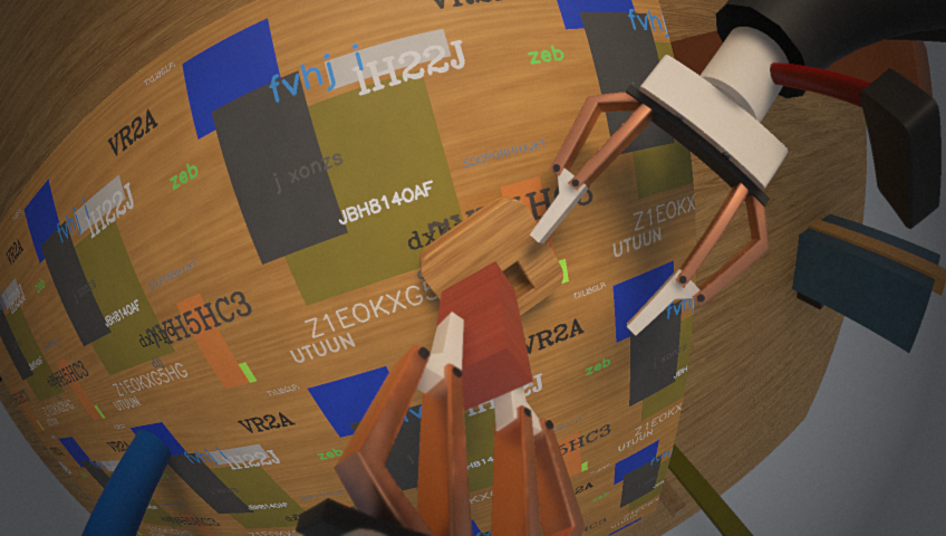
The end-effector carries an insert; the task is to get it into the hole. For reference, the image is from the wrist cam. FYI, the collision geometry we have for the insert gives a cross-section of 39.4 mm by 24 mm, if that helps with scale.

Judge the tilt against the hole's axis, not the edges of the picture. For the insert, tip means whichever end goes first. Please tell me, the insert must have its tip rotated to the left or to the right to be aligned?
To the left.
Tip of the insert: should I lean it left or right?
Left.
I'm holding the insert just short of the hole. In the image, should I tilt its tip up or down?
Down
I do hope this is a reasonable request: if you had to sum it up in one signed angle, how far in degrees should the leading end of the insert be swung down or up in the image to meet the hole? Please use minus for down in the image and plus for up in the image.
-8°
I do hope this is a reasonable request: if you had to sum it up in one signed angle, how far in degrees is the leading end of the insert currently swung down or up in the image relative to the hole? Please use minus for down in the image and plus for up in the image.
+8°
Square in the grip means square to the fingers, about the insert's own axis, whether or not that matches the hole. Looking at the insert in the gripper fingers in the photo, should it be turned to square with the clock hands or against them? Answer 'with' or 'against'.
against
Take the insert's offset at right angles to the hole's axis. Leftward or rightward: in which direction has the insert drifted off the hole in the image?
Leftward
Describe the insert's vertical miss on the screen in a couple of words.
Too far up
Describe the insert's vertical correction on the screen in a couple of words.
Move it down
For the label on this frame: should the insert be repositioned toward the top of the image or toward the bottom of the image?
Bottom
